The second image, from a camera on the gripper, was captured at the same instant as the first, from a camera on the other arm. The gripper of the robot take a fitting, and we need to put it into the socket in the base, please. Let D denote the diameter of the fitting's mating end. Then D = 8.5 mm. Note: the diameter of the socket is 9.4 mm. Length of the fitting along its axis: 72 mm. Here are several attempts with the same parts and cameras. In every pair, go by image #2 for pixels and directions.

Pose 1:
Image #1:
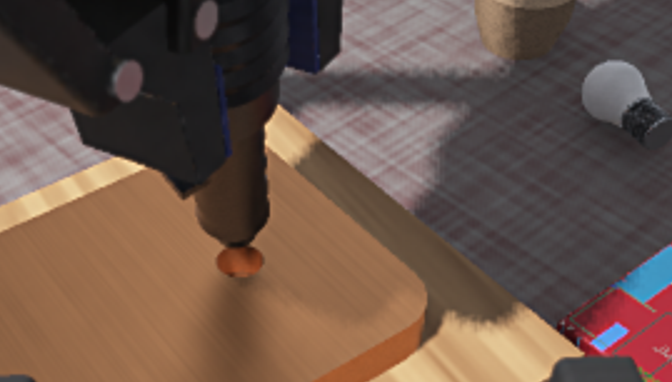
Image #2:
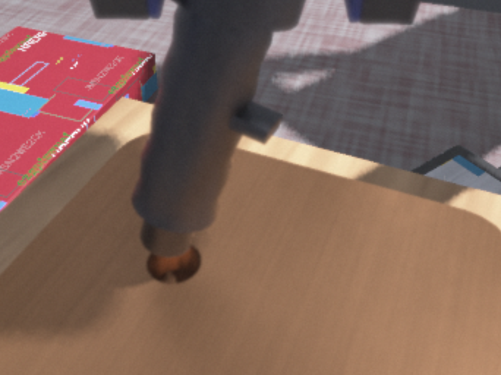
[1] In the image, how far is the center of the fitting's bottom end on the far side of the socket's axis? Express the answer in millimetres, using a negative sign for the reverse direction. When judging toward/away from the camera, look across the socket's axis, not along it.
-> -1.1

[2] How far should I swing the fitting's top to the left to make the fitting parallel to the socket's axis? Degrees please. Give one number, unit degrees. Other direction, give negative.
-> 16

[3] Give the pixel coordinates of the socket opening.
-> [174, 261]

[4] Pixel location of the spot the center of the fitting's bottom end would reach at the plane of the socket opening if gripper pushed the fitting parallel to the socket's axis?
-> [168, 267]

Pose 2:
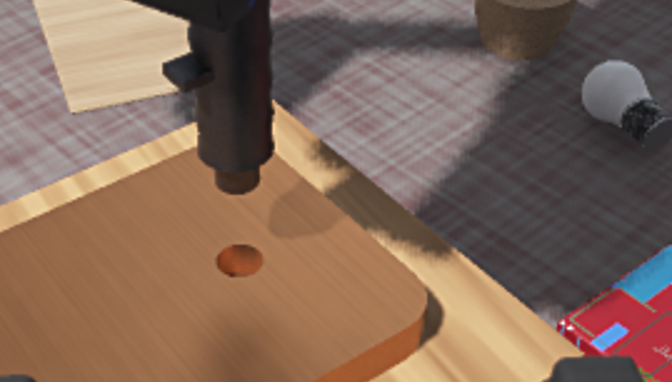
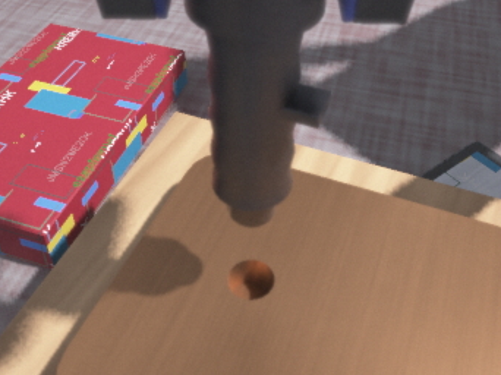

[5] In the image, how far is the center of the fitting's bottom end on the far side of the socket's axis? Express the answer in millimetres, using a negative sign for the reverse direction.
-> 0.2

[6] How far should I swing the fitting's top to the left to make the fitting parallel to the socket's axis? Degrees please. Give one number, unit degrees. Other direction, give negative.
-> 0

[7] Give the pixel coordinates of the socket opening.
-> [251, 279]

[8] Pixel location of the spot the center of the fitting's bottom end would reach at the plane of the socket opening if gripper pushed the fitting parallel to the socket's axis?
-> [250, 278]
